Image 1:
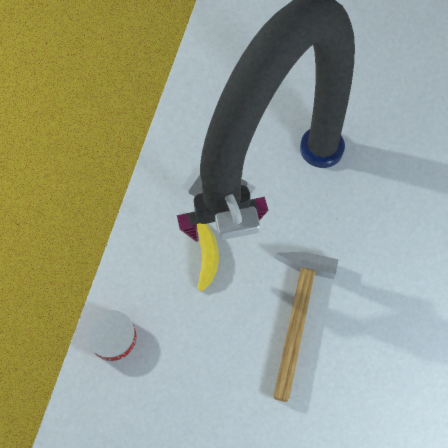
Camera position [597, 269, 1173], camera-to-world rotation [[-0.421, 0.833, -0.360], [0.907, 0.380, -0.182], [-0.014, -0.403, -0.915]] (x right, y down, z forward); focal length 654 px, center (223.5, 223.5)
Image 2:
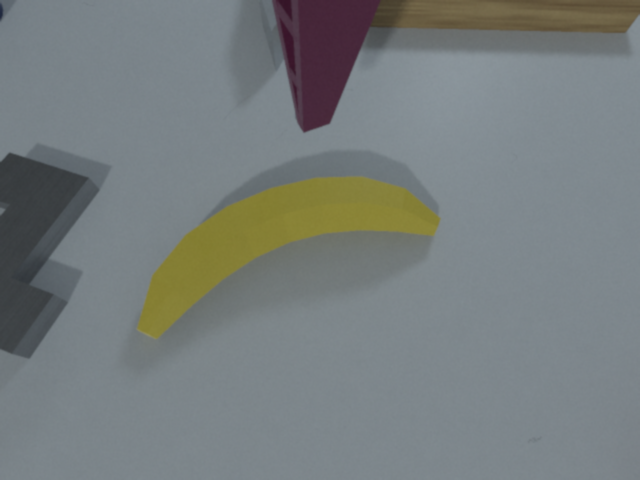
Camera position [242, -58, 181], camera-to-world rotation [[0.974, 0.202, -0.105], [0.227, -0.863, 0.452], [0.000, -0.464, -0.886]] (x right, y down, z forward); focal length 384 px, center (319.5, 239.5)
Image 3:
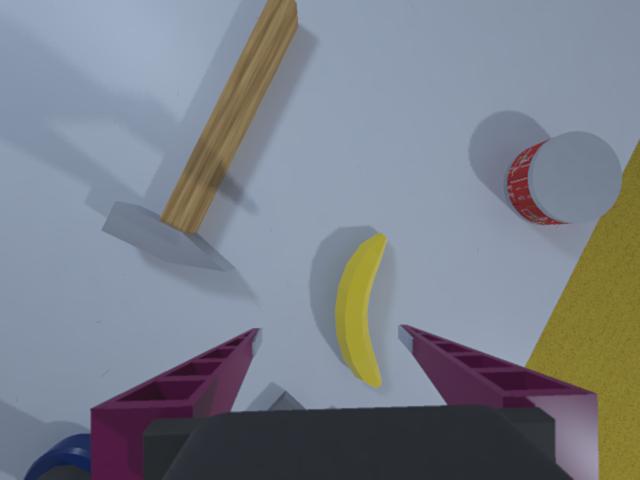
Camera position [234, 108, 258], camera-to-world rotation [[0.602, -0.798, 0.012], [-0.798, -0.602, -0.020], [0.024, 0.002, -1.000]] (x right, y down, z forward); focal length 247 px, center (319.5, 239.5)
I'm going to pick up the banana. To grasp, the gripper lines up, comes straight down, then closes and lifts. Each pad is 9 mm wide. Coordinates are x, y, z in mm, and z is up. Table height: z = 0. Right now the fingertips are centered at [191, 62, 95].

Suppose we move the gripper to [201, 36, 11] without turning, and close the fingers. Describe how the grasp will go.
It's held firmly, and lifts cleanly.
